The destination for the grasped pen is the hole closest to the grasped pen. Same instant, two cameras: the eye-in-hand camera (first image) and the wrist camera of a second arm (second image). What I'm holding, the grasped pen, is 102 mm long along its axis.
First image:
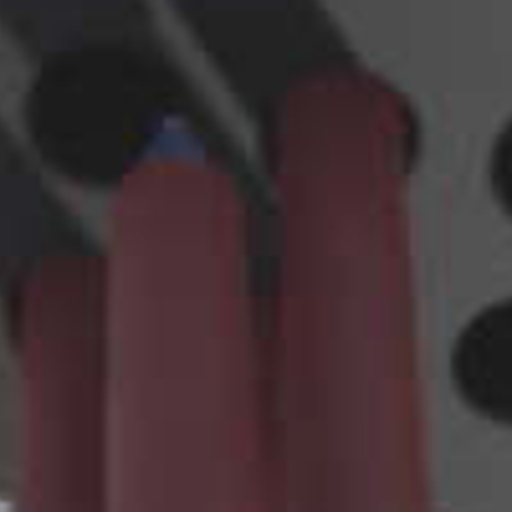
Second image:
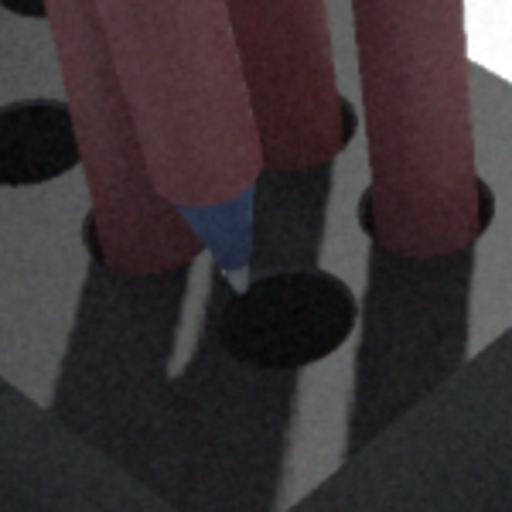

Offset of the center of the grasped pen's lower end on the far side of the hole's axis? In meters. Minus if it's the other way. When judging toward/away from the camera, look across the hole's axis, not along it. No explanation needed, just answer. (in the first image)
0.0001
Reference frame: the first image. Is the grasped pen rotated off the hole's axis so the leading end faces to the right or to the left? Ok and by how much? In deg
left, 1°
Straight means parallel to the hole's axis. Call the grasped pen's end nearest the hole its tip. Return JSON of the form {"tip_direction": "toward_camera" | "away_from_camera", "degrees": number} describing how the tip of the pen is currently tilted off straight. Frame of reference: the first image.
{"tip_direction": "away_from_camera", "degrees": 4}
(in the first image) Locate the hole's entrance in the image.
[104, 118]
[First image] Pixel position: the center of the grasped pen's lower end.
[173, 122]
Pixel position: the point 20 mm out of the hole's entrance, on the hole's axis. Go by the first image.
[97, 299]
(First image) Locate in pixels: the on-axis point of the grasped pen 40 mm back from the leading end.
[182, 465]
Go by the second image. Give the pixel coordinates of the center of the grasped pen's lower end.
[241, 288]
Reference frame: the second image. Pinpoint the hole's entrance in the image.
[285, 315]
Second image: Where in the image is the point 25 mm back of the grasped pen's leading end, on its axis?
[167, 23]
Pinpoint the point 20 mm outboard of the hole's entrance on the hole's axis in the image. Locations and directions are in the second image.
[251, 97]
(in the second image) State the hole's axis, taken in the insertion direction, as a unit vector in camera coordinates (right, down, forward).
[0.04, 0.71, 0.71]
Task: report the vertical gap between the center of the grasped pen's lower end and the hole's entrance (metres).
0.0002 m
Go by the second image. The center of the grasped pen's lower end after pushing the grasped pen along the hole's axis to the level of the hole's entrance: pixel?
[242, 290]
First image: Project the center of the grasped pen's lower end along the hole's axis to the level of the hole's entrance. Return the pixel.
[173, 121]
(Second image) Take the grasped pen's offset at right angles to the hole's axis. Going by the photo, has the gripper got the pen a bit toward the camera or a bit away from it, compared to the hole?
A bit away from the camera, 3.2 mm.
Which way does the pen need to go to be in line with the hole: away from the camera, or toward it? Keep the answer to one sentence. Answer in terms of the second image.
It needs to go toward the camera.
